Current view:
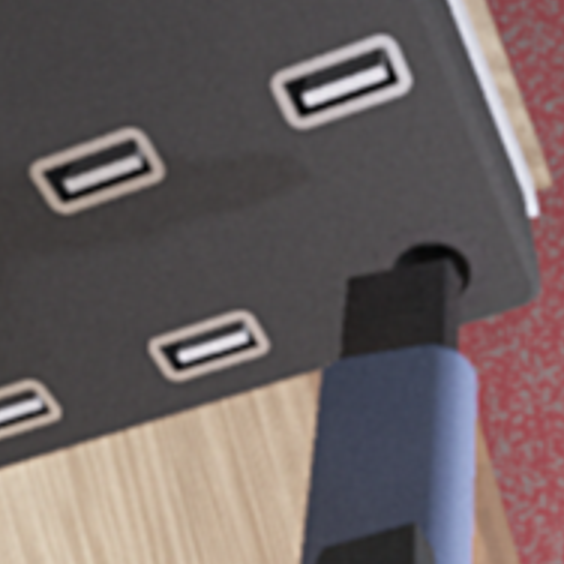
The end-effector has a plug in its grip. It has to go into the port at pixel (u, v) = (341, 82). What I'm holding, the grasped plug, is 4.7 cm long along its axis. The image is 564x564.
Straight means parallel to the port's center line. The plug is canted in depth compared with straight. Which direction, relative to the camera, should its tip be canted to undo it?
Away from the camera
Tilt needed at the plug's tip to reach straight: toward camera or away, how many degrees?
Away, 18.9°
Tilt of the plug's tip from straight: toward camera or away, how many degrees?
Toward, 18.9°
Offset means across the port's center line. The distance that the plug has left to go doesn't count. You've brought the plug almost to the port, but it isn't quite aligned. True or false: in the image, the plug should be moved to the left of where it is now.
True
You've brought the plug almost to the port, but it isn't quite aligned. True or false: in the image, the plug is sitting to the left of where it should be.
False
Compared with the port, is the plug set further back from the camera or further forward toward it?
Further back
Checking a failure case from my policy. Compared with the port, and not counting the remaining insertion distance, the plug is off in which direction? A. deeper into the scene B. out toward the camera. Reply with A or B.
A
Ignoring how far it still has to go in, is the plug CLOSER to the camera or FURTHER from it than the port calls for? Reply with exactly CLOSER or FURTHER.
FURTHER
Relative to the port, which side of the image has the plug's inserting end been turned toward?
Right
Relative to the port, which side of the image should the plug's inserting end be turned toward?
Left
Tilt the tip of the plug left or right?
Left
